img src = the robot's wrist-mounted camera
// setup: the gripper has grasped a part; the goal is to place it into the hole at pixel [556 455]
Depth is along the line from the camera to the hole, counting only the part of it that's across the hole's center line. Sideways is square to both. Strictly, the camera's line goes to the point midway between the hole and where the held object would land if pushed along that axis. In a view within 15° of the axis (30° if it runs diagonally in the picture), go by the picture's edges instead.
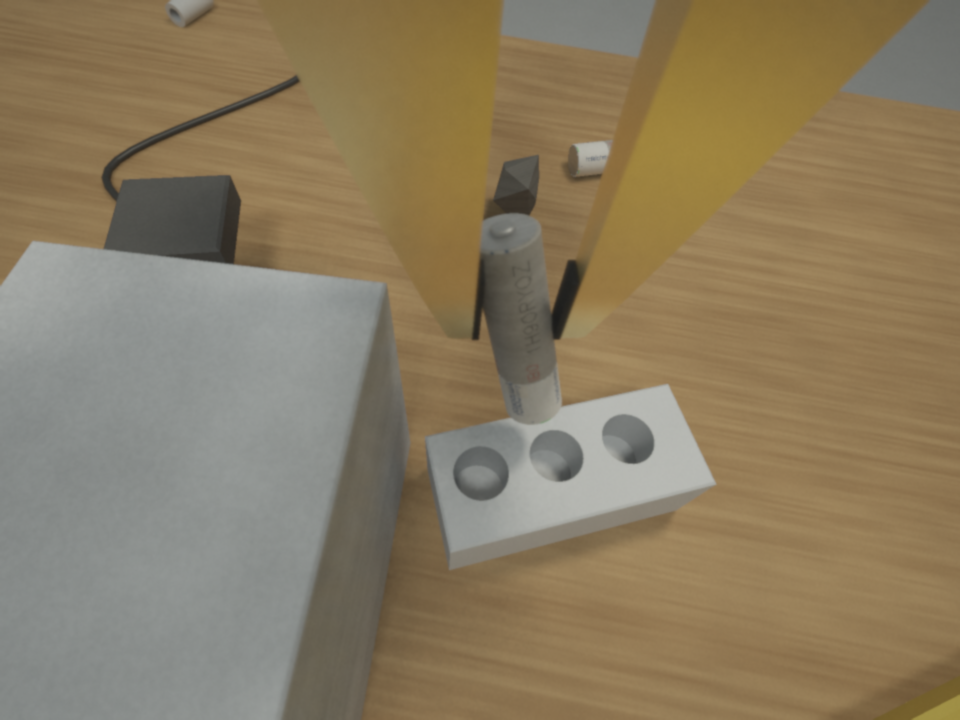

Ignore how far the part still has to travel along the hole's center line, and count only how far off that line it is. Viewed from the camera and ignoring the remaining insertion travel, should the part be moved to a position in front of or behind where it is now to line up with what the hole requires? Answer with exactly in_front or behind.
in_front
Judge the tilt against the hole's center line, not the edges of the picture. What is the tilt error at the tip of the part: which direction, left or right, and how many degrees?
Right, 20°
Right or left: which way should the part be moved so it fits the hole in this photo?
right
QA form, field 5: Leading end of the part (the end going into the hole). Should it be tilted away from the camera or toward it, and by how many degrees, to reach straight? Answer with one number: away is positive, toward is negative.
9°
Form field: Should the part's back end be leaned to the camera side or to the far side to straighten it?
The back end should be leaned 9° to the camera side.
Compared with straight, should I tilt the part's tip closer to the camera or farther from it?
Farther from the camera.
